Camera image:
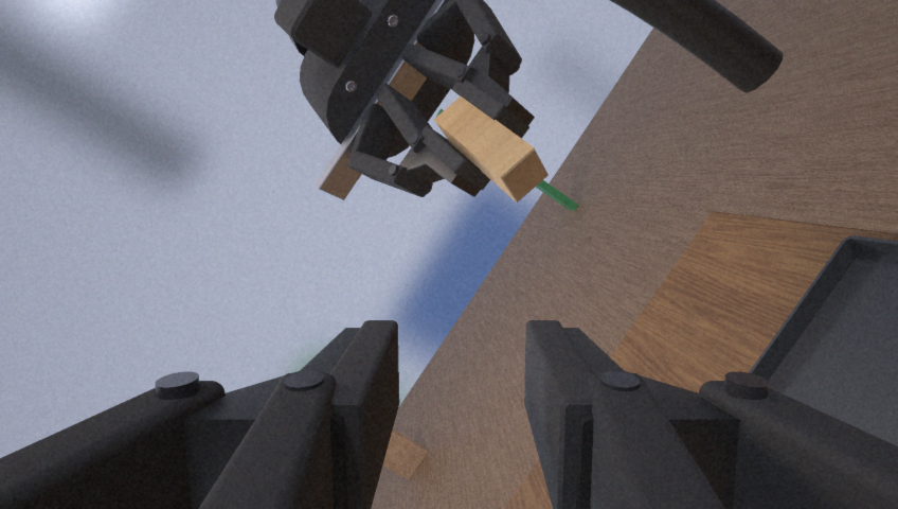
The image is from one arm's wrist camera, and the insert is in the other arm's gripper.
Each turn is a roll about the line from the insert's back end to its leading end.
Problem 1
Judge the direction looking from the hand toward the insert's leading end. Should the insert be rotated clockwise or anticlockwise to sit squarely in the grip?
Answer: clockwise
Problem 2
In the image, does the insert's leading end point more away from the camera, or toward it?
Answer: toward
